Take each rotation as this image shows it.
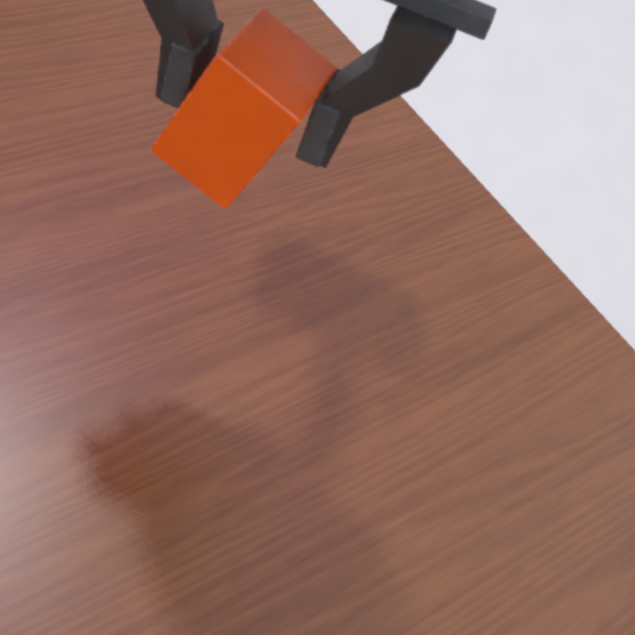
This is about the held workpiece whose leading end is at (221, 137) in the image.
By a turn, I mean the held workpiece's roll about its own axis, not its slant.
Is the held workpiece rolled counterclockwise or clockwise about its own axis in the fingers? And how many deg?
Clockwise, 18°
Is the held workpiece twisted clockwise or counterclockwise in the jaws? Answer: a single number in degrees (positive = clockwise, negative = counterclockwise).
18
